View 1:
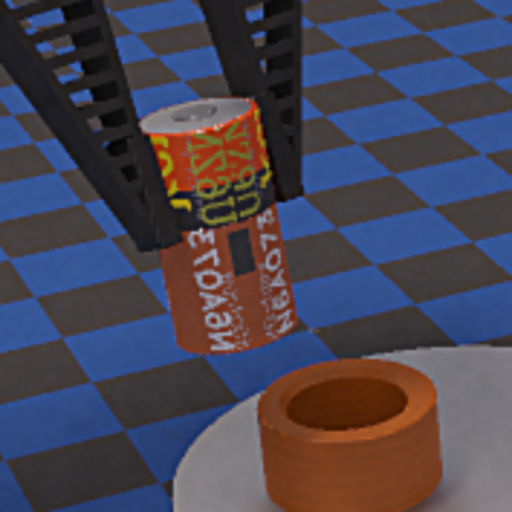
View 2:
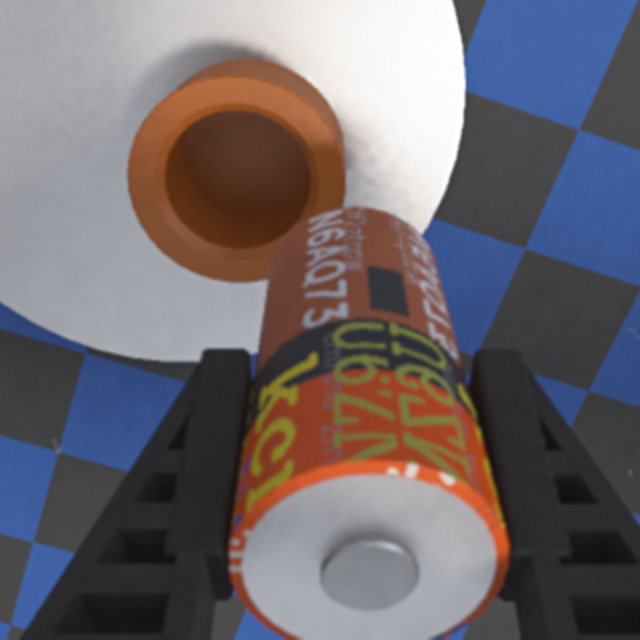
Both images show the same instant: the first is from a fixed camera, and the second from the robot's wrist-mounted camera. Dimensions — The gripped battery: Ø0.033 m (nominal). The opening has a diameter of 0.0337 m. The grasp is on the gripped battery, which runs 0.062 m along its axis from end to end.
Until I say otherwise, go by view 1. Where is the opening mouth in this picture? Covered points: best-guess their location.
[346, 398]

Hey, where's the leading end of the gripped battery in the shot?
[237, 331]

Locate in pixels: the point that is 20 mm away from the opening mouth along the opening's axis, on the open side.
[340, 333]

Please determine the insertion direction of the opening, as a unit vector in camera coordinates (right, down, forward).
[0.07, 0.92, 0.39]

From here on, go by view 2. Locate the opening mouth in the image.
[236, 184]

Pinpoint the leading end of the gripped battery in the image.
[353, 280]

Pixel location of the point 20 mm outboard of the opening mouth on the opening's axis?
[222, 215]

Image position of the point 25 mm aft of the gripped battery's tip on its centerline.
[357, 365]

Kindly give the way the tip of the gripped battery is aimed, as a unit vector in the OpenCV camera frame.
[-0.01, -0.40, 0.92]

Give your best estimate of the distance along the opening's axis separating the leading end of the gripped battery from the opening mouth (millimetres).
26.7 mm

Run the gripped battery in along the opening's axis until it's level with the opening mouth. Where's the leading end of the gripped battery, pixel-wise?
[350, 229]

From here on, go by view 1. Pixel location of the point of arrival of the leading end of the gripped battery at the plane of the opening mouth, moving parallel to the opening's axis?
[247, 419]

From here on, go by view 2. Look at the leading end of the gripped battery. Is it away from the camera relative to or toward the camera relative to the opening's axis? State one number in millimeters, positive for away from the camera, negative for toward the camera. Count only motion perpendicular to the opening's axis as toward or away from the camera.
+6.3

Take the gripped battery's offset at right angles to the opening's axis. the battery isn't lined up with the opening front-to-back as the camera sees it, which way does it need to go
forward, toward the camera

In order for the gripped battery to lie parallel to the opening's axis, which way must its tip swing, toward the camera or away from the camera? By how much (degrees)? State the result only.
away, 7°

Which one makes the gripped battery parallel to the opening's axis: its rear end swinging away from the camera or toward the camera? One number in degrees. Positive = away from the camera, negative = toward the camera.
-7

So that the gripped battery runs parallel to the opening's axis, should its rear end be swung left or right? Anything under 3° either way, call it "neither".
neither

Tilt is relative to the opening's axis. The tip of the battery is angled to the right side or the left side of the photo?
It is angled to the left side.

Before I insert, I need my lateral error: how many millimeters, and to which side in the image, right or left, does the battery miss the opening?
27.5 mm, right

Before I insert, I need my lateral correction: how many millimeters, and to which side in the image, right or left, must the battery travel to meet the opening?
27.5 mm, left

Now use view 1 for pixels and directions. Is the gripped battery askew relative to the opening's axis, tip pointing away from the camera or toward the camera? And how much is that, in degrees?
toward, 5°

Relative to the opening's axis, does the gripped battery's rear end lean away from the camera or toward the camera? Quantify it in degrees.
away, 5°
